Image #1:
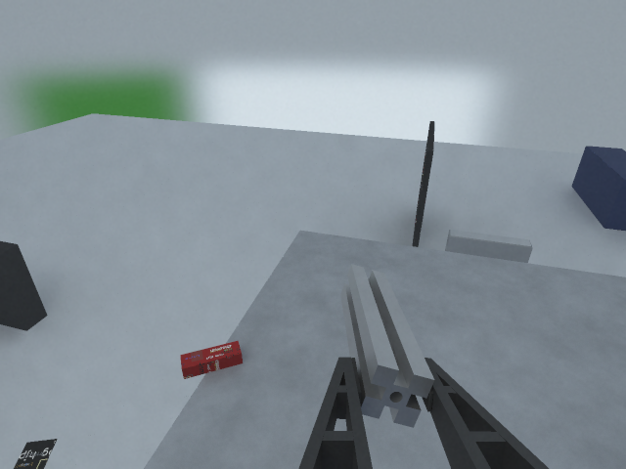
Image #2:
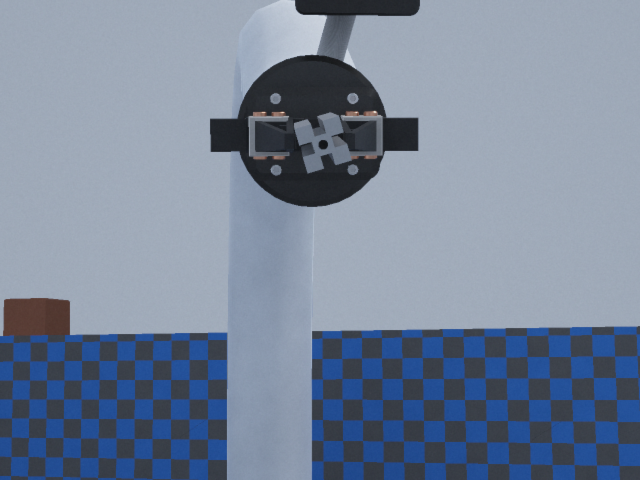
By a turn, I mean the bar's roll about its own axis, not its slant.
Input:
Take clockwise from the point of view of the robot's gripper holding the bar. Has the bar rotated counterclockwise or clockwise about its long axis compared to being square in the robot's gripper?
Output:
Clockwise
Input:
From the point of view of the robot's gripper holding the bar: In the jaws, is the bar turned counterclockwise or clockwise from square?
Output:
Clockwise
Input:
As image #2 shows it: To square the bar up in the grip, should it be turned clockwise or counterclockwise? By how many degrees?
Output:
16° clockwise
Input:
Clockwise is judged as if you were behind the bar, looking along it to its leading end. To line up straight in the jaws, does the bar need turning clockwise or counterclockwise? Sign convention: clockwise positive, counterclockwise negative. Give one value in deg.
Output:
-16
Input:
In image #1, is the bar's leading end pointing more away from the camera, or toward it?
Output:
Away
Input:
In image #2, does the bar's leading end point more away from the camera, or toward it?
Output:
Toward
